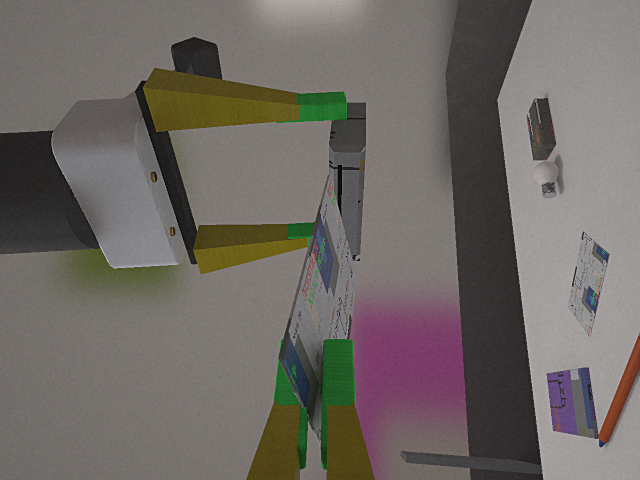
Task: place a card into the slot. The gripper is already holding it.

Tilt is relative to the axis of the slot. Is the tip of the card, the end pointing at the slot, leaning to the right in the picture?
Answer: Yes

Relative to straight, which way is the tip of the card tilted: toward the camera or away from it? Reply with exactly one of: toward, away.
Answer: away

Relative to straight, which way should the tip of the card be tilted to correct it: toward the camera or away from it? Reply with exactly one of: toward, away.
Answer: toward

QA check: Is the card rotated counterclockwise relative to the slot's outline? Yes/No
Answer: Yes

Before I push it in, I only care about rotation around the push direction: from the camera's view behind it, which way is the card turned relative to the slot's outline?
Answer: Counterclockwise

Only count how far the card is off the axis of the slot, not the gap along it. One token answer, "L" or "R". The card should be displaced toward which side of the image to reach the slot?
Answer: L

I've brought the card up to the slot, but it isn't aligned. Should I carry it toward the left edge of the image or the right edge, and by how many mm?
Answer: The left edge, 2 mm

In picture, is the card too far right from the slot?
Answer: Yes

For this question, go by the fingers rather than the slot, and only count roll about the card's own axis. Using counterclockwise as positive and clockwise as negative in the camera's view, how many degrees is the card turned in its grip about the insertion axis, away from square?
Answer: +13°

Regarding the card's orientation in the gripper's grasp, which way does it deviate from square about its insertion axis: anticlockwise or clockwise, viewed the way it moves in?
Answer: Anticlockwise

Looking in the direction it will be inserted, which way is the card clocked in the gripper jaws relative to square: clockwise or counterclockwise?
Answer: Counterclockwise

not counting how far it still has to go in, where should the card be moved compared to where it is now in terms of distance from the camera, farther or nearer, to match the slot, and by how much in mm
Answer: farther, 10 mm

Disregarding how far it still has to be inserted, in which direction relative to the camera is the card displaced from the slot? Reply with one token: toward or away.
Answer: toward

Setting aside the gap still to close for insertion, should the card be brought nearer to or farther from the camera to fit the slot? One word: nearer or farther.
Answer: farther
